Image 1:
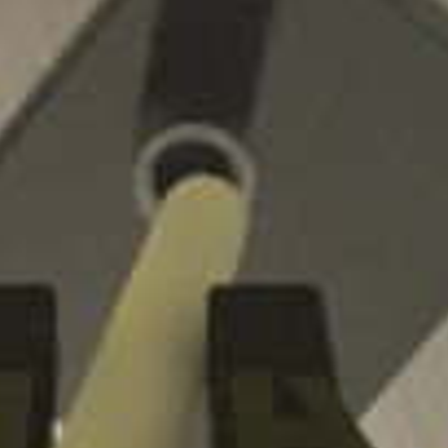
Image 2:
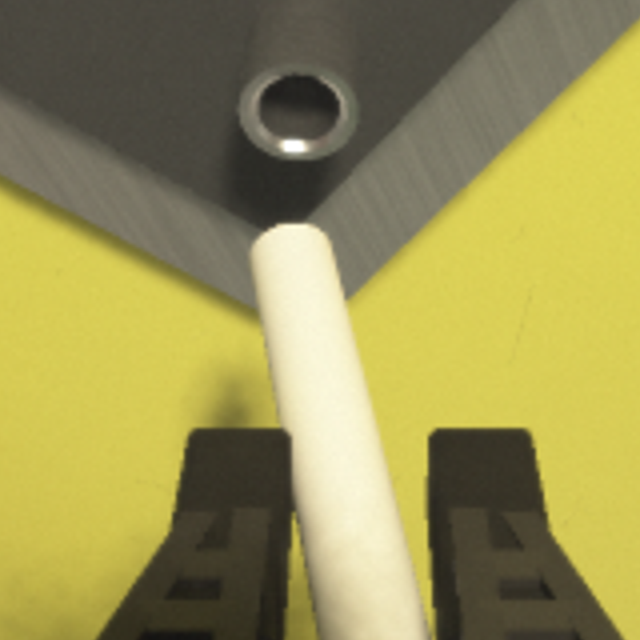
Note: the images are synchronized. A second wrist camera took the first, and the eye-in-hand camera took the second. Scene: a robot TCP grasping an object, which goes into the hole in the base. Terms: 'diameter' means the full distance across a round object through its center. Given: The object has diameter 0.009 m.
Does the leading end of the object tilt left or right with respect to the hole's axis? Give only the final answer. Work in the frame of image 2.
Left
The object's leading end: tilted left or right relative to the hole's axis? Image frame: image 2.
Left
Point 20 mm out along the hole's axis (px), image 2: (291, 223)
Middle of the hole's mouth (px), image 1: (193, 182)
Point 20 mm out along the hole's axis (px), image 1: (201, 249)
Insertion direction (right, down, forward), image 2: [0.00, -0.61, 0.79]
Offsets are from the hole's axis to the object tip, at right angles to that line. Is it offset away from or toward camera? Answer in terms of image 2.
Away
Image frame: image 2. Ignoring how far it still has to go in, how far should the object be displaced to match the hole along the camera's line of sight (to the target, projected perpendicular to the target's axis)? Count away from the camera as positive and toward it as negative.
-3.9 mm
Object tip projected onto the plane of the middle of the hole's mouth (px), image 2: (297, 139)
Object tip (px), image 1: (204, 217)
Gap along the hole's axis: 20.8 mm
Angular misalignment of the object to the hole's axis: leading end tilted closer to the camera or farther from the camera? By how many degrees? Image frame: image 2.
Farther, 1°
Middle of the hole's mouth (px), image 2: (298, 113)
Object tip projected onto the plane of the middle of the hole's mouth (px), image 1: (196, 150)
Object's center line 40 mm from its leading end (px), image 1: (134, 412)
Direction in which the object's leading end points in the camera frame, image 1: [0.18, -0.22, 0.96]
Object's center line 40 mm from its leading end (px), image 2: (357, 562)
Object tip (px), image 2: (290, 255)
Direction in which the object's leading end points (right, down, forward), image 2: [-0.18, -0.60, 0.78]
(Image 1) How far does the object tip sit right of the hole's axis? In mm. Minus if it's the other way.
0.7
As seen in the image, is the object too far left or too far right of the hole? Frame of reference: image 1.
Too far right
